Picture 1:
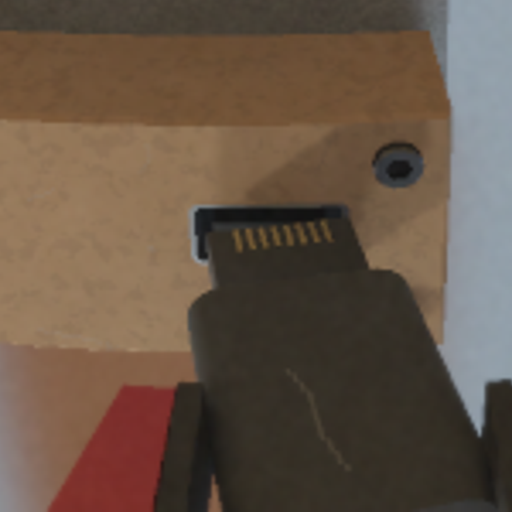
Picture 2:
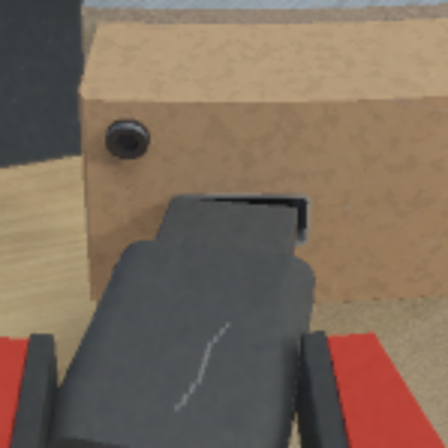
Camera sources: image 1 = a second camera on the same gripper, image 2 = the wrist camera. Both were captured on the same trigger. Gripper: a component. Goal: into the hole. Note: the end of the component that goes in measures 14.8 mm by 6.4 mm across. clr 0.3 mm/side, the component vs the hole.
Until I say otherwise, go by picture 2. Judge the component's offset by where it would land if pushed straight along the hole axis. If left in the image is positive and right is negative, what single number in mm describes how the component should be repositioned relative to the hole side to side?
-0.9 mm

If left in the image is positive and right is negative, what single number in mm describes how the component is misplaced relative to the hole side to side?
+0.9 mm

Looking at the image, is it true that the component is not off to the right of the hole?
Yes

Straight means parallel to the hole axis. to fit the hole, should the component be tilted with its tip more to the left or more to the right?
left

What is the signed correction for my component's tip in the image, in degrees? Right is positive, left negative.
-9°

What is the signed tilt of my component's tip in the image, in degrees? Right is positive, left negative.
9°

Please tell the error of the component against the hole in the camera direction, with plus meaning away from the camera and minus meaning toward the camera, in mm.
-0.8 mm

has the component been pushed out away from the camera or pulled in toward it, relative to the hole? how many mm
pulled in toward the camera, 0.8 mm
